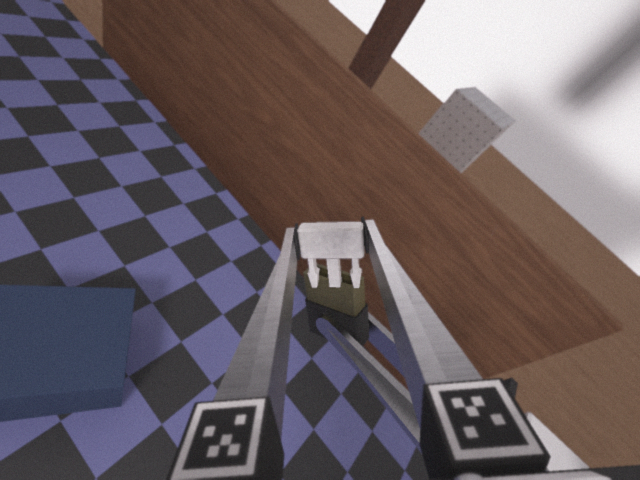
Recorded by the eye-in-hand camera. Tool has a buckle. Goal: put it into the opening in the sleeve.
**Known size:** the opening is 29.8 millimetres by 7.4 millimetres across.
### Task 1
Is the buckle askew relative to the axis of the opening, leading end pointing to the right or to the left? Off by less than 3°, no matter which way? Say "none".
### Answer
none
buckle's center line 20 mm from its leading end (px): [332, 252]

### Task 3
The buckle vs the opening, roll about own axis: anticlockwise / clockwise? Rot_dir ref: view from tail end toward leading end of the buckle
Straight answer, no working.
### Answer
anticlockwise
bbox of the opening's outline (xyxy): [308, 265, 358, 285]
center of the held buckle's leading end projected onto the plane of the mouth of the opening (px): [336, 286]
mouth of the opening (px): [332, 274]

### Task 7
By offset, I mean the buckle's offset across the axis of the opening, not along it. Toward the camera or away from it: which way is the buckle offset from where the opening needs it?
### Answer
Toward
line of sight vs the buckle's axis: 55°
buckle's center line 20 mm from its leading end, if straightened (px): [332, 252]
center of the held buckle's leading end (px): [335, 284]
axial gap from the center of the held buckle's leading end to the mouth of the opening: 1.6 mm

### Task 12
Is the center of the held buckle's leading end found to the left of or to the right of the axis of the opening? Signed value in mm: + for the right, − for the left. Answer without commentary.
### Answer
1.2

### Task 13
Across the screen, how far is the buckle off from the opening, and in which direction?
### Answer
1.2 mm to the right

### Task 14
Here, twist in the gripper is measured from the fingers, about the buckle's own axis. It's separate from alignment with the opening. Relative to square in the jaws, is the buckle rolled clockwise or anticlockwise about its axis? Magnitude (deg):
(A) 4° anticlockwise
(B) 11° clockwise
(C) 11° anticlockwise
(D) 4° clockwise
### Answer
B
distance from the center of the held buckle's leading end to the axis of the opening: 12.1 mm
